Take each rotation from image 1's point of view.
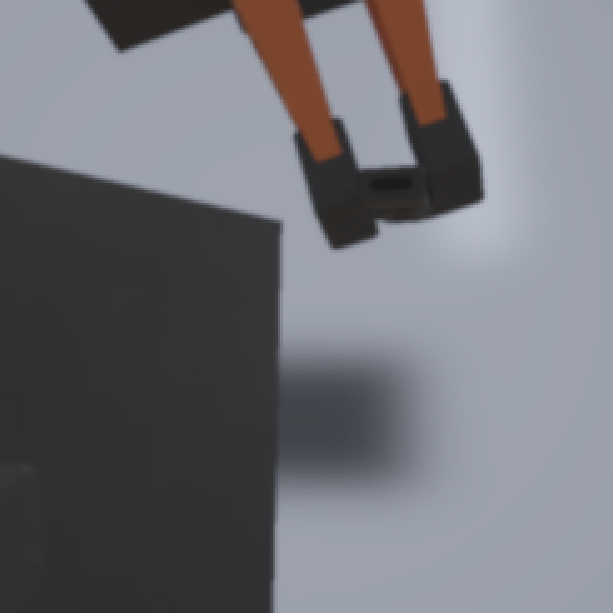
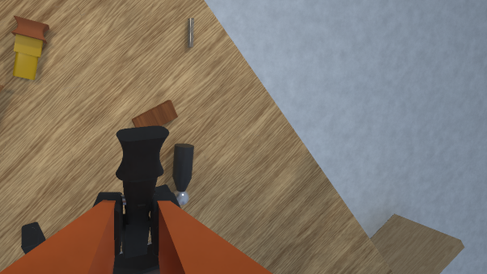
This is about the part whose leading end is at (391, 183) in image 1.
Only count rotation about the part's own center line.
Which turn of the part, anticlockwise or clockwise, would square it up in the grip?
anticlockwise

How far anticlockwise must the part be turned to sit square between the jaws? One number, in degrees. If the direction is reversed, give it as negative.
15
